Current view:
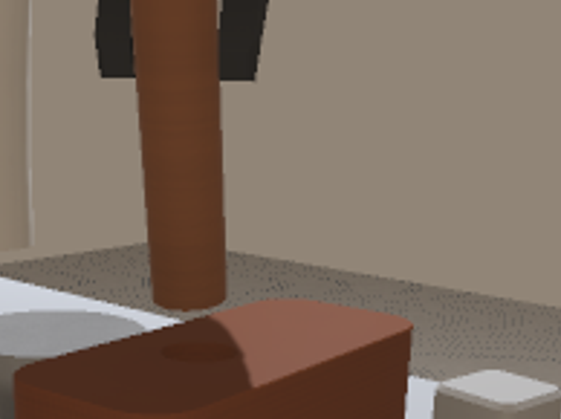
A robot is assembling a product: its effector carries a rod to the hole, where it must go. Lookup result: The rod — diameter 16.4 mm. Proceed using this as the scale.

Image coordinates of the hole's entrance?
[199, 351]
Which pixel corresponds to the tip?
[189, 296]
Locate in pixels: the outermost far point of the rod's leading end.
[189, 282]
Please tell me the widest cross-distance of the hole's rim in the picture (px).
78
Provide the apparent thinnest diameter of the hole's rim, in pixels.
21
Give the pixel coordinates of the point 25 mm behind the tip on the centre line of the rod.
[183, 182]
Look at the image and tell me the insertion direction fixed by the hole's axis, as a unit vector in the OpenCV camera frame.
[-0.03, 0.94, 0.34]
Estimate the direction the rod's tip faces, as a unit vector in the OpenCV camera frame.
[0.02, 0.86, 0.51]
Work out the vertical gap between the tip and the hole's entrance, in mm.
12.5
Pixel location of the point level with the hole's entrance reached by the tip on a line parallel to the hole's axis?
[189, 351]
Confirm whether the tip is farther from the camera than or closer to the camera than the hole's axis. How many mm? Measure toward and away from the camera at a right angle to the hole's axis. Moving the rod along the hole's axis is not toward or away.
Can't tell exactly from this view: probably between 8.0 mm closer and 2.0 mm farther. A closer look or another angle would help.
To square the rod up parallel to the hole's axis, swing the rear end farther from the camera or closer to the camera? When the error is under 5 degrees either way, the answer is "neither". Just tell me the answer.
Farther
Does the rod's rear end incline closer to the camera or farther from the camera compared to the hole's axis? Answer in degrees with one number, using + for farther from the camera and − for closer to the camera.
-10
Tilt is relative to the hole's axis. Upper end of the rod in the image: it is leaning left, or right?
left
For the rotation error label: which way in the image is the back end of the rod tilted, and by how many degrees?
Left, 3°
